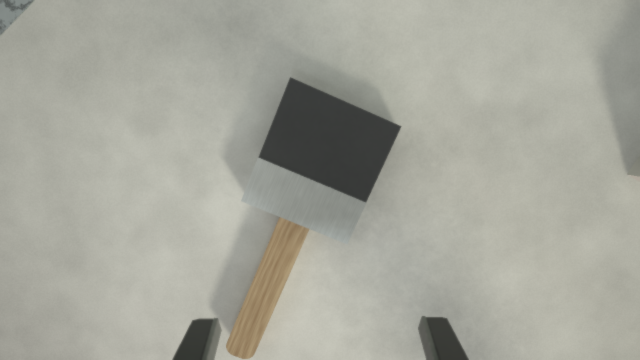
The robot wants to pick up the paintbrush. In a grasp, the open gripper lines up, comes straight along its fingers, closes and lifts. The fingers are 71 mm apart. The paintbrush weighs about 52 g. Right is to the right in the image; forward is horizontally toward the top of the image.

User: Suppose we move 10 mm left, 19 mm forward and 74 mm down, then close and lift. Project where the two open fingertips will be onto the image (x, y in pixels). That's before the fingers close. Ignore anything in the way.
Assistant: (240, 214) and (364, 213)

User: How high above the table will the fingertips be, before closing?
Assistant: 7 mm

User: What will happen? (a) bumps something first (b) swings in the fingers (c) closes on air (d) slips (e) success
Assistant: e
